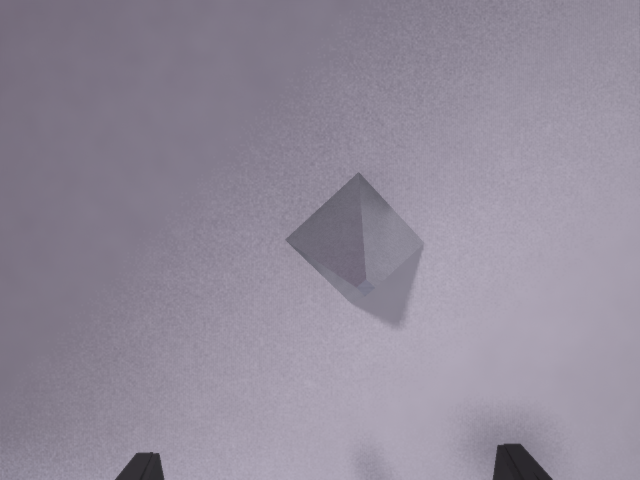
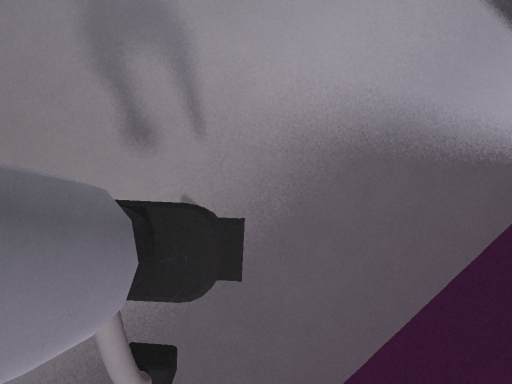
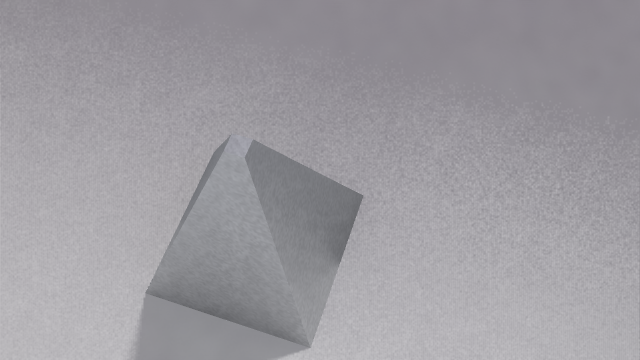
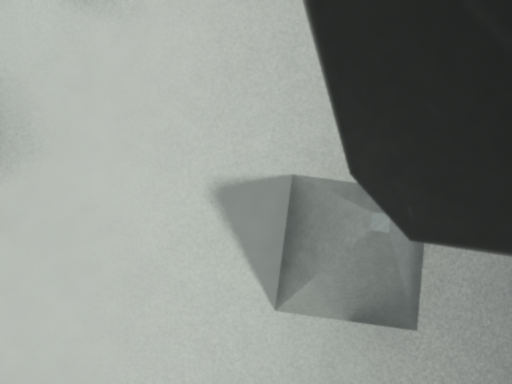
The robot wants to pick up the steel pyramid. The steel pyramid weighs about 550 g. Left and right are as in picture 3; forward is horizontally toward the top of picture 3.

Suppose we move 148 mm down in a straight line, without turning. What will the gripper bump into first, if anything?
The steel pyramid
